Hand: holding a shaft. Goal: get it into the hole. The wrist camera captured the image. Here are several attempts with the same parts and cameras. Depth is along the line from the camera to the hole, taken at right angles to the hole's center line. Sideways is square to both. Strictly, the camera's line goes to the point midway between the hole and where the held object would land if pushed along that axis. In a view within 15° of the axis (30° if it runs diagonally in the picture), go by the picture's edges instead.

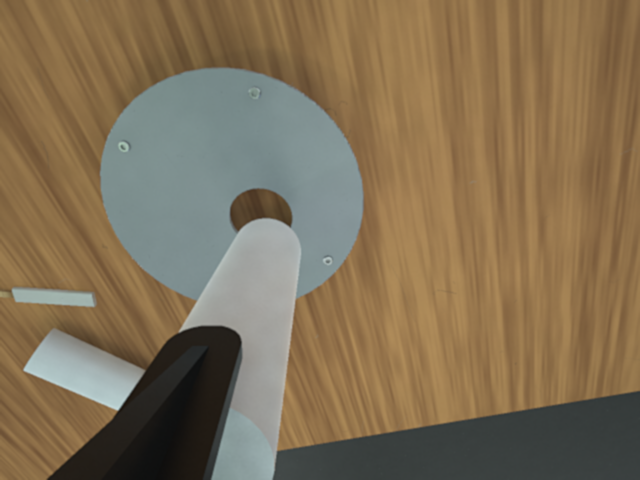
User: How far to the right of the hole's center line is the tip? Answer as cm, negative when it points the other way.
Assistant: +0.6
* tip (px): (267, 250)

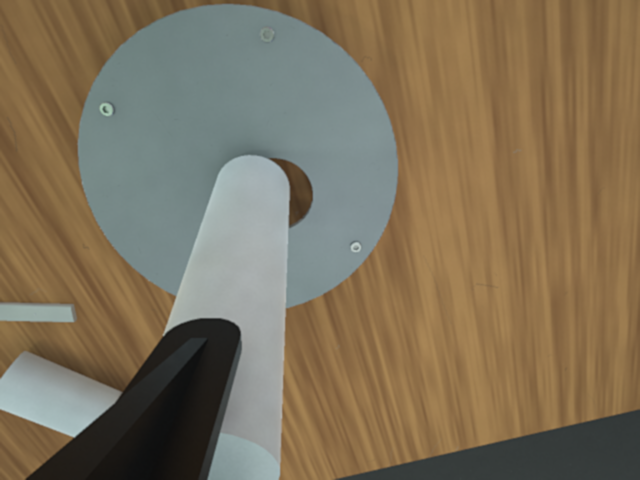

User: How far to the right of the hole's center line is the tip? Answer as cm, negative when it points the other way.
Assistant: -0.9
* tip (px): (253, 188)

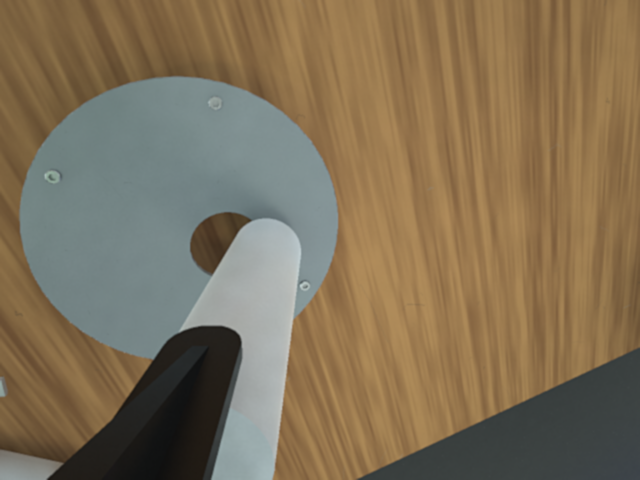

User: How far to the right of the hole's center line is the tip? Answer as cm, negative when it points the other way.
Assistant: +1.5
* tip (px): (267, 250)

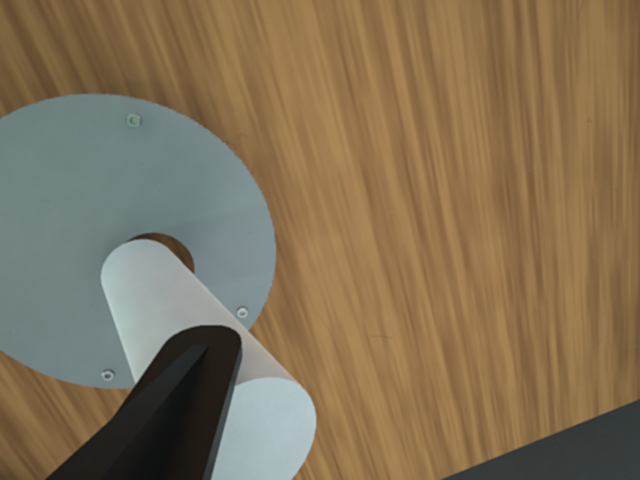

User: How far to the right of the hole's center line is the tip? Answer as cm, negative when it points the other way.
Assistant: -0.4
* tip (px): (141, 274)
